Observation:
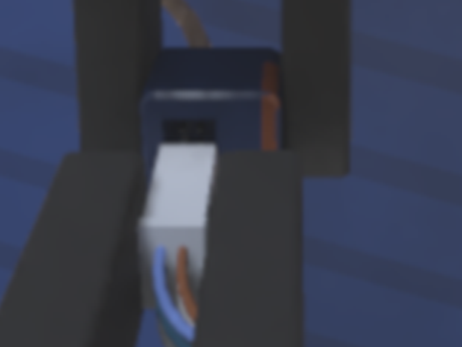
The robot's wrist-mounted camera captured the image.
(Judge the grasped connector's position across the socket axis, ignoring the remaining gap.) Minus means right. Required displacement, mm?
0.9 mm
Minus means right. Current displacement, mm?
-0.9 mm
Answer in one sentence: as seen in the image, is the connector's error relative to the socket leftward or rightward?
Its error is rightward.
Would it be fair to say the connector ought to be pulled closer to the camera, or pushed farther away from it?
pushed
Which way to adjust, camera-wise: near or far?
Far.
